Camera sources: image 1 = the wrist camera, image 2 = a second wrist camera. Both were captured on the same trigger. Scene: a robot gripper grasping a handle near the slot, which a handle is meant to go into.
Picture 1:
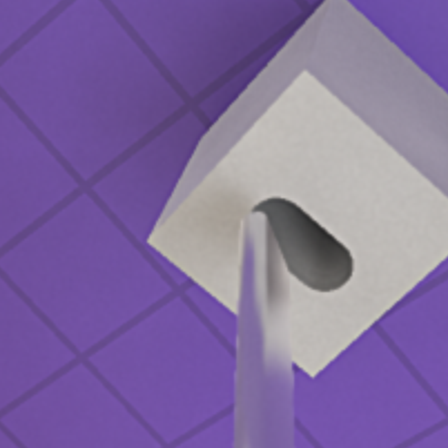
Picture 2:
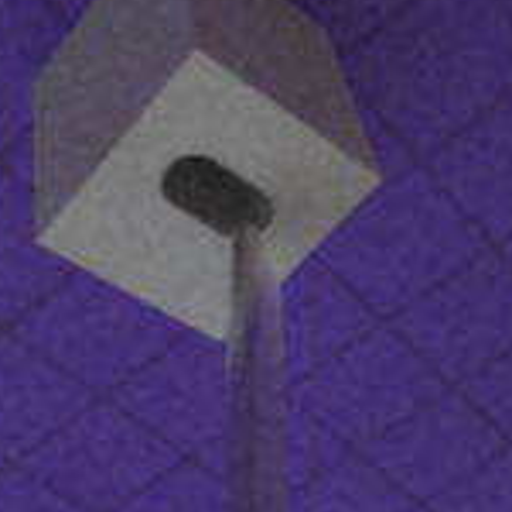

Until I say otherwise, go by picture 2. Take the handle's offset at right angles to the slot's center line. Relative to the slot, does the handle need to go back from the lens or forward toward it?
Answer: Forward toward the lens, 5 mm.
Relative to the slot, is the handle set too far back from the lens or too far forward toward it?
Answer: Too far back from the lens, 5 mm.
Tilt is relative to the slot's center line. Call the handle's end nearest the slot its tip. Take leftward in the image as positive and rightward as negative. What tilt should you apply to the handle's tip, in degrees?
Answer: 7°
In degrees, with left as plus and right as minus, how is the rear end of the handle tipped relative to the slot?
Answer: +7°
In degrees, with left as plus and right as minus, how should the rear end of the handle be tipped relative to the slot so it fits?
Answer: -7°
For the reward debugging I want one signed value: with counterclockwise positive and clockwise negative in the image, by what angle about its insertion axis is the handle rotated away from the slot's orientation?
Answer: -31°
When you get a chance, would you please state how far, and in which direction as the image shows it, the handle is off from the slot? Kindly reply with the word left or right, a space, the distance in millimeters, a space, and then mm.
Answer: right 3 mm
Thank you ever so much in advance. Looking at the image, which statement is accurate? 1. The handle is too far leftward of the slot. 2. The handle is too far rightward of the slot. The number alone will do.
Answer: 2
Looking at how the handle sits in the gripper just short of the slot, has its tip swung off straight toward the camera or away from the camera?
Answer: Its tip has swung 8° away from the camera.
